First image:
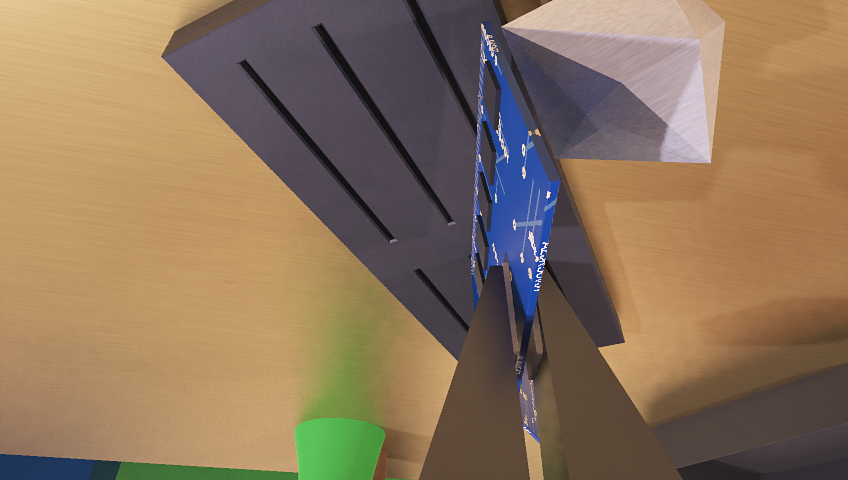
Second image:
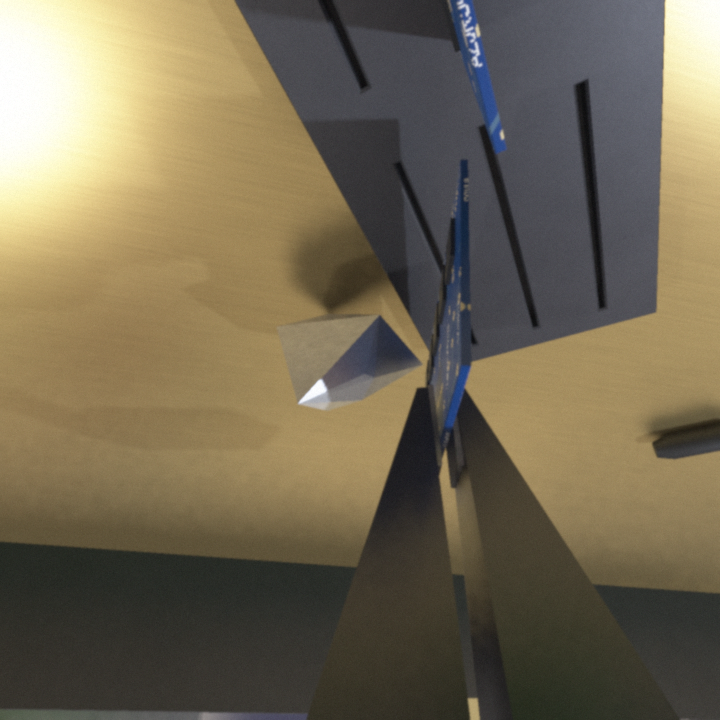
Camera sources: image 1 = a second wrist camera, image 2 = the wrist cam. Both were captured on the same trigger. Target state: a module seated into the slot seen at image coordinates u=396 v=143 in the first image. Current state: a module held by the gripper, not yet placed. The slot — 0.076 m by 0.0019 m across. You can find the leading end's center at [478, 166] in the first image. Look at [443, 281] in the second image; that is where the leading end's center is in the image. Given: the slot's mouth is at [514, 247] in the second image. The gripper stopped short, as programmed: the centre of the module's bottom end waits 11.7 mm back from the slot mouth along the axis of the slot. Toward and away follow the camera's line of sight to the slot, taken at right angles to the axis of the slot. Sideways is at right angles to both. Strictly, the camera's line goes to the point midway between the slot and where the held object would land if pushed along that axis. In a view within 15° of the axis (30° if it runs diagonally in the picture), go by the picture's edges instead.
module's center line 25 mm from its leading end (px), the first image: [497, 234]
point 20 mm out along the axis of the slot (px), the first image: [393, 197]
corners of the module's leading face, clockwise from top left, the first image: [481, 28], [488, 28], [476, 259], [471, 260]
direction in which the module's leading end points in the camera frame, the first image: [-0.11, -0.71, 0.70]
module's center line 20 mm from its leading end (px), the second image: [442, 339]
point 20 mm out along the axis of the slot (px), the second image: [529, 294]
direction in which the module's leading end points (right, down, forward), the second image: [0.11, -0.84, 0.54]
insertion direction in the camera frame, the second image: [0.00, -0.78, 0.63]
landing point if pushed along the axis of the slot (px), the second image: [439, 254]
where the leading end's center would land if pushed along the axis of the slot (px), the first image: [475, 136]
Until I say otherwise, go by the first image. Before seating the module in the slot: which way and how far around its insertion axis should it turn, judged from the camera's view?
counterclockwise 24°
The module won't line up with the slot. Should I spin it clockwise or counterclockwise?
Spin it 24° counterclockwise.
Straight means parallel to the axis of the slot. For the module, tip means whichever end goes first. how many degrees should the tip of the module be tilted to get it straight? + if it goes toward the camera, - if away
+6°
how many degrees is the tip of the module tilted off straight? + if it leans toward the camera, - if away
-6°
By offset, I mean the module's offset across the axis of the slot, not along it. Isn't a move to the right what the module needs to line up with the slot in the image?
No
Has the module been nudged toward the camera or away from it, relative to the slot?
Toward it
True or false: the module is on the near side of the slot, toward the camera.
True
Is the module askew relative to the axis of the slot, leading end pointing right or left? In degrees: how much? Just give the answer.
6° left
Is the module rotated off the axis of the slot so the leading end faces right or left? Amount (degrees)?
6° left
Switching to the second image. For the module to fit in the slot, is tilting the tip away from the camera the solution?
Yes
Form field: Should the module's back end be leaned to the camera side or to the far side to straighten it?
The back end should be leaned 4° to the camera side.
